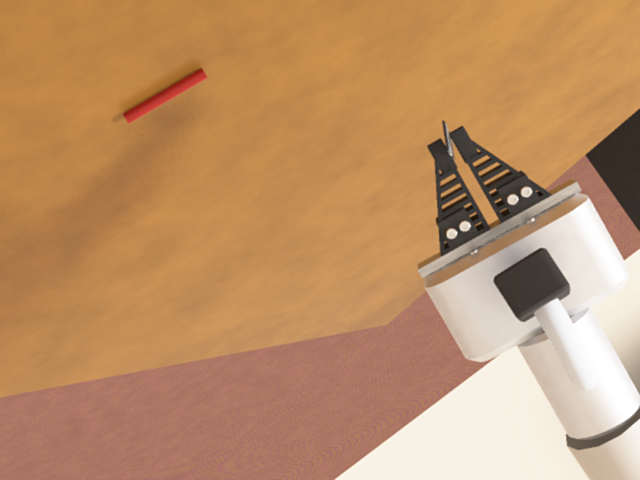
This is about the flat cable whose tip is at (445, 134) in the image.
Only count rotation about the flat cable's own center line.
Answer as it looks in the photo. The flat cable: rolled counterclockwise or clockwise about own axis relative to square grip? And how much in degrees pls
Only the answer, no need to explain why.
clockwise, 20°
